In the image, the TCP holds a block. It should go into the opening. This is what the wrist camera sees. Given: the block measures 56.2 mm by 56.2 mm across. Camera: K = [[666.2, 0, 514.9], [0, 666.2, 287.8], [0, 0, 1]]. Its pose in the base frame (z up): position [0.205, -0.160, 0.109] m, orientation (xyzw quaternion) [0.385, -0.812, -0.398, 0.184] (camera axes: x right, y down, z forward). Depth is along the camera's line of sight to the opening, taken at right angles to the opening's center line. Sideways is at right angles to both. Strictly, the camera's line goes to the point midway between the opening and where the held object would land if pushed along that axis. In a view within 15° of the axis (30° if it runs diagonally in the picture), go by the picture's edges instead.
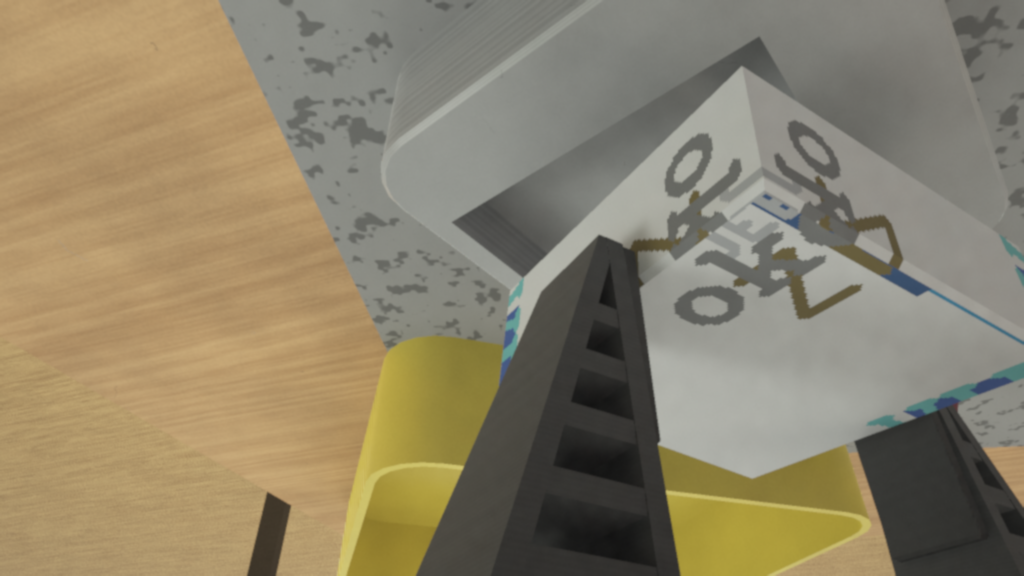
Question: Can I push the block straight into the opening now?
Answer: No. Tilt the block's tail end 4.7° right, pivoting on its leading end. Roll it 20.2° clockwise, as seen from its tail end. Move the block 9.9 mm left and 3.9 mm away from the camera. Then slide it straight in.

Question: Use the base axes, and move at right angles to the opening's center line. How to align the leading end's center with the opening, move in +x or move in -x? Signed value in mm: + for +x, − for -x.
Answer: -0.4

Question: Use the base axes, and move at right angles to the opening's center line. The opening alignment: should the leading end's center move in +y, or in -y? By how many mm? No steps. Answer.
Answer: 10.6 mm +y

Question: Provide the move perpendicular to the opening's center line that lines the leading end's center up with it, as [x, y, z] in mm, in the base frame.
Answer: [-0.4, 10.6, 0.0]

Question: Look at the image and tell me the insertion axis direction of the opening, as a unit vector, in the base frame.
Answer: [0.00, 0.00, -1.00]

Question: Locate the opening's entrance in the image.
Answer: x=674, y=238

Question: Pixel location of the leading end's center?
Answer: x=740, y=266

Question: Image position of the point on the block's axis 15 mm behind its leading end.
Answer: x=751, y=342

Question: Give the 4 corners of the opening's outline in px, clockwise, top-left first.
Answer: x=451, y=222, x=759, y=36, x=886, y=253, x=624, y=356

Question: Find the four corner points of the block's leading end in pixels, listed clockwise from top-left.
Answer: x=517, y=286, x=741, y=70, x=1006, y=243, x=739, y=381

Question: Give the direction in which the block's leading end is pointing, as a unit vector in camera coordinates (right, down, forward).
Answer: [0.09, -0.80, 0.60]

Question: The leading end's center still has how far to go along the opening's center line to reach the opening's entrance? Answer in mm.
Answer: 12.7 mm

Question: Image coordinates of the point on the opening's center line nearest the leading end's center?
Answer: x=684, y=292

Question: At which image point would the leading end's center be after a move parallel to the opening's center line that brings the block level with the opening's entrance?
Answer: x=725, y=211

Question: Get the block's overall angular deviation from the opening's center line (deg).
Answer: 4.8
